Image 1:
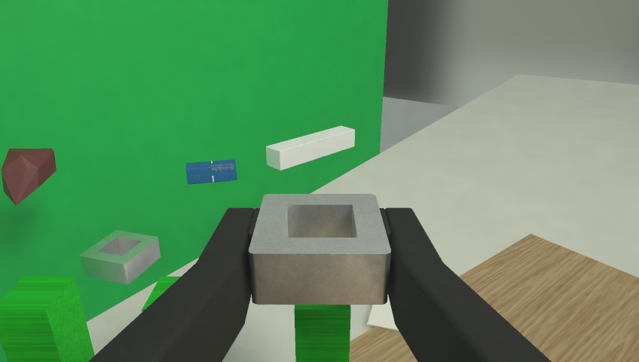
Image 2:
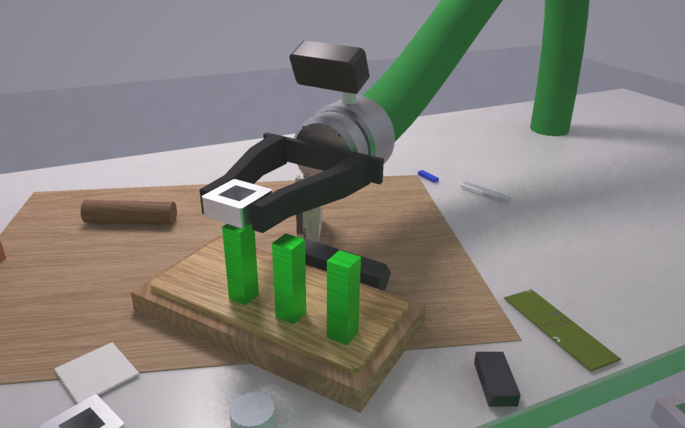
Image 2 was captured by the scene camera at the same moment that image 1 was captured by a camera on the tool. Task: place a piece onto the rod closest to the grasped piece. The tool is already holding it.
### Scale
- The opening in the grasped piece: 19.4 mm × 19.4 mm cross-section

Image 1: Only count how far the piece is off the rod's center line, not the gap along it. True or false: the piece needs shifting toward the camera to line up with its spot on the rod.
False
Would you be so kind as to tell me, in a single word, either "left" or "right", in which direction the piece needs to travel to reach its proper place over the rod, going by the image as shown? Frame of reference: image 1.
right
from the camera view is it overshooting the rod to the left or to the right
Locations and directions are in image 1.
to the left
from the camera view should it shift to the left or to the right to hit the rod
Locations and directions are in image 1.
to the right
